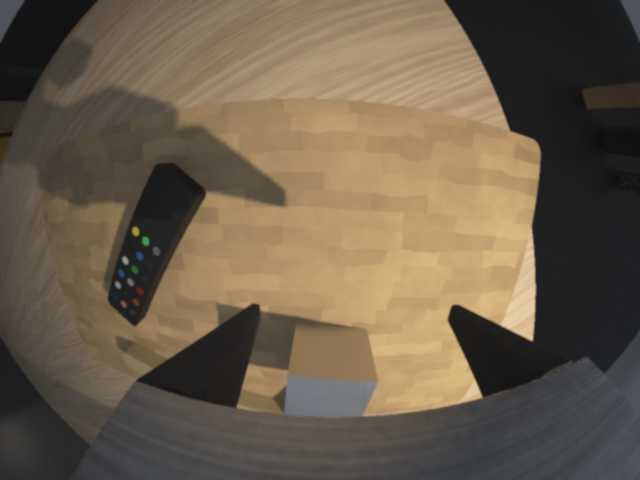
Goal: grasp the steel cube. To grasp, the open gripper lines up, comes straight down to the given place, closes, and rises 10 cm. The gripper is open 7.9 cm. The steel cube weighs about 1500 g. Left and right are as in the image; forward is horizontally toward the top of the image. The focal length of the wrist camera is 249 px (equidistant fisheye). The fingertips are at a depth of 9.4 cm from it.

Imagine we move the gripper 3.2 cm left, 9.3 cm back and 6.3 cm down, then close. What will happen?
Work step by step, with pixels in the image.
Open fingertips: (253, 360) and (350, 365)
Their height above the table: 1.8 cm
Way in: a finger hits the steel cube at (354, 406).
Answer: A finger hits the steel cube on the way in.

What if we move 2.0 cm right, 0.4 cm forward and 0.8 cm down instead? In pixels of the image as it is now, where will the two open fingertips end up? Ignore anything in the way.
(312, 295) and (479, 292)

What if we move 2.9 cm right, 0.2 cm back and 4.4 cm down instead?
(330, 272) and (458, 272)
